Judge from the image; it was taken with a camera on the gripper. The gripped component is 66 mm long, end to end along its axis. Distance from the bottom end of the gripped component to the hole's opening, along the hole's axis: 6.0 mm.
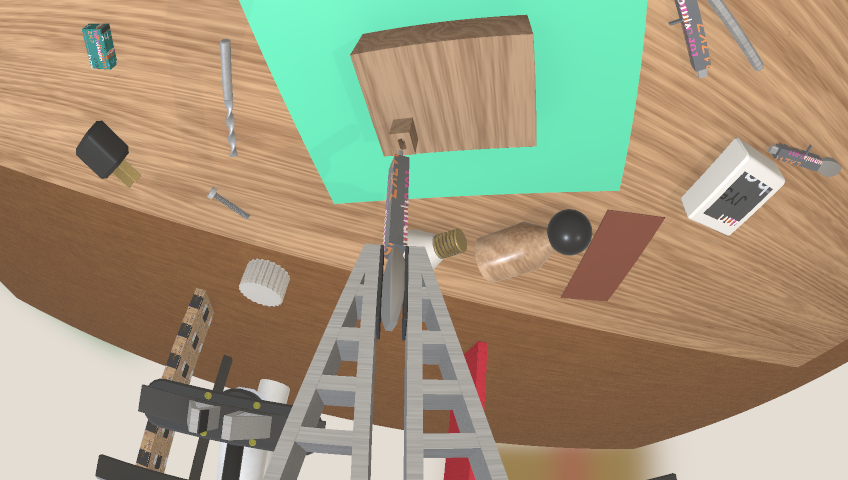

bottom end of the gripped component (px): (399, 154)
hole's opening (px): (402, 144)
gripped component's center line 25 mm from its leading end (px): (396, 205)
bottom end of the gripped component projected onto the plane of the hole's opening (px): (402, 144)
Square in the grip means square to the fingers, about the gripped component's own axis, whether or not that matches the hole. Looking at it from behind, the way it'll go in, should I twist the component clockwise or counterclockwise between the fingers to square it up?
counterclockwise
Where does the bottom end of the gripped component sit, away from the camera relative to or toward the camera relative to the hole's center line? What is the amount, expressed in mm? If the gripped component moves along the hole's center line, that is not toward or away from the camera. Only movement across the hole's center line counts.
toward, 0.2 mm
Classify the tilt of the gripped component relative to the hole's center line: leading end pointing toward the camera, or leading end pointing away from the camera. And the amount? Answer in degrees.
away, 3°
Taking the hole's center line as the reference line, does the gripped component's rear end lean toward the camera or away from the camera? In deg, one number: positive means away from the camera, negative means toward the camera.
-3
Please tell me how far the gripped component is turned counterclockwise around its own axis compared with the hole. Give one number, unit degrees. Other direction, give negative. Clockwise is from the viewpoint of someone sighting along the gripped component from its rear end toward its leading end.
-30
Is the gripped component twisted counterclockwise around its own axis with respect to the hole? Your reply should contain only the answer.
no
